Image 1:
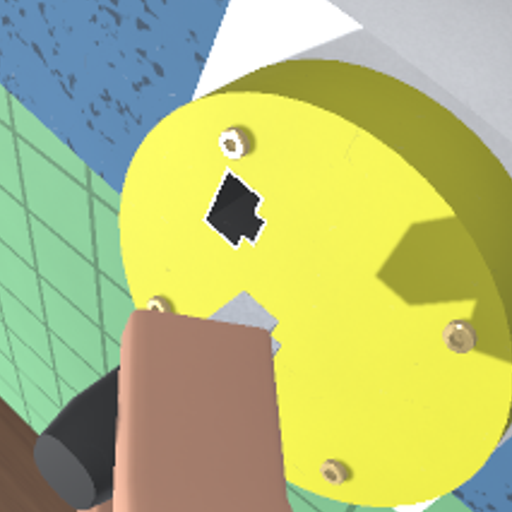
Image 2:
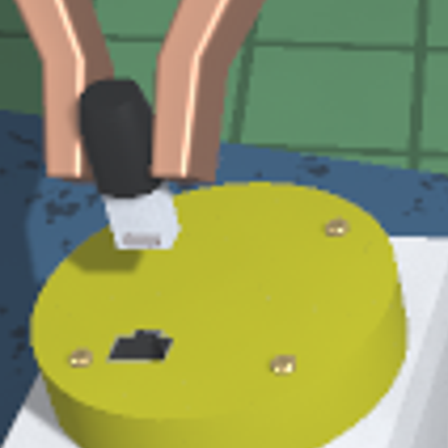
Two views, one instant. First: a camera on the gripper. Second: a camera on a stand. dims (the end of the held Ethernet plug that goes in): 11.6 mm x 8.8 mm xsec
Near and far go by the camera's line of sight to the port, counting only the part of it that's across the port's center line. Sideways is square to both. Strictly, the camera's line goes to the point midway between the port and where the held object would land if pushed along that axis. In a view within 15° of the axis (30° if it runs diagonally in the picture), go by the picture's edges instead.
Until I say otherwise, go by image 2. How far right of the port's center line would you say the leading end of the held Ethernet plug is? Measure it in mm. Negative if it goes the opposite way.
7.8
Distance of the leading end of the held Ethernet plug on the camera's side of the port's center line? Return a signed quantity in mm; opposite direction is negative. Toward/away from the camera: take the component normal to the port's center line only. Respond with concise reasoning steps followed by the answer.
Image 2: tip at (149,239), port at (140,348)
Image 1: tip at (248,328), port at (232,209)
Let g be the gap along the axis, d the offset away from image 2's camera, and s the offset to the right in image 2
s ≈ 7.8 mm
In image 2 it looks 20.9 mm out along the axis: 0.79 g + 0.61 d - 0.01 s = 20.9
In image 1 it looks 7.5 mm out along the axis: 0.74 g - 0.51 d + 0.44 s = 7.5
Solving: g = 15.4 mm, d = 14.4 mm
=> -14.4
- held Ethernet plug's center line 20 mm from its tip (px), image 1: (153,404)
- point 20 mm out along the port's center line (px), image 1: (146,266)
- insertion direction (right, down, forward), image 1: [0.66, -0.37, 0.65]
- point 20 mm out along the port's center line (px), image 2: (118,272)
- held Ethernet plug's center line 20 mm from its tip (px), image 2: (127,160)
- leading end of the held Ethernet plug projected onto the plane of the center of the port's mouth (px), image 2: (165,297)
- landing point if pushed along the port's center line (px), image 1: (308,278)
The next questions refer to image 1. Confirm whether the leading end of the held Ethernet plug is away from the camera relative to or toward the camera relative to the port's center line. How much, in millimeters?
toward, 4.6 mm
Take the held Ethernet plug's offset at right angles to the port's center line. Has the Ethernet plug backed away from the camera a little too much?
No
